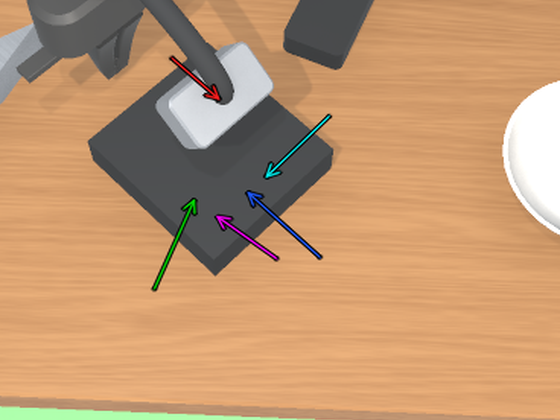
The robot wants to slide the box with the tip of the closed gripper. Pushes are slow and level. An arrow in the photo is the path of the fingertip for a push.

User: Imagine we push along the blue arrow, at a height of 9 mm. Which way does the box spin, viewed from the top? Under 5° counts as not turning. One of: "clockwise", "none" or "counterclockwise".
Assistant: none
